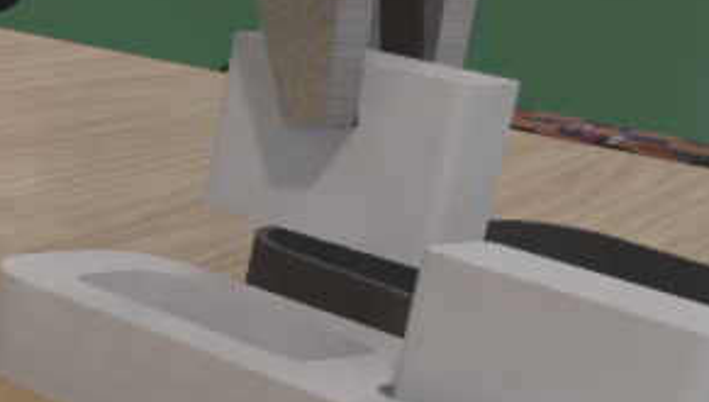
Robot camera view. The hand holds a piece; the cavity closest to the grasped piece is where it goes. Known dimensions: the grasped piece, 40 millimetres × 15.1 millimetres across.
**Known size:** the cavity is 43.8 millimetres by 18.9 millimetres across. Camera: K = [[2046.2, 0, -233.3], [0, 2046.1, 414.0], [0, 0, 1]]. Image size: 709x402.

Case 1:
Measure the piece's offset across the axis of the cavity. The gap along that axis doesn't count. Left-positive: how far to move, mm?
13.8 mm

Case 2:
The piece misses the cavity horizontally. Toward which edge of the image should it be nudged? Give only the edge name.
left

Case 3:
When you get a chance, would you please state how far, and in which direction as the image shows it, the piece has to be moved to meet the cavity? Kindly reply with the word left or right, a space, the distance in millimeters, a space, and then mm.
left 13.8 mm

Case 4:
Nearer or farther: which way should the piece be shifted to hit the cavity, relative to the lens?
Nearer

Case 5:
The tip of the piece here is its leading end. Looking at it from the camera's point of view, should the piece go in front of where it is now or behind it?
front
